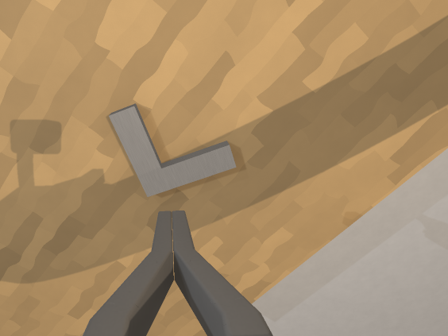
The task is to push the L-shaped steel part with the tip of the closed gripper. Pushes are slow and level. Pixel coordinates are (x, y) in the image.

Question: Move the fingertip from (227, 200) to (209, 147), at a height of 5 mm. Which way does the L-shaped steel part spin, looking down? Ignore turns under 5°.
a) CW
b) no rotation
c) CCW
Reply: c

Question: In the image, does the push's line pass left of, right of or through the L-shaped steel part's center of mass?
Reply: Right of it

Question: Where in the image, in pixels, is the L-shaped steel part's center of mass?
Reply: (166, 158)

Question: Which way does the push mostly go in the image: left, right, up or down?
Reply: up
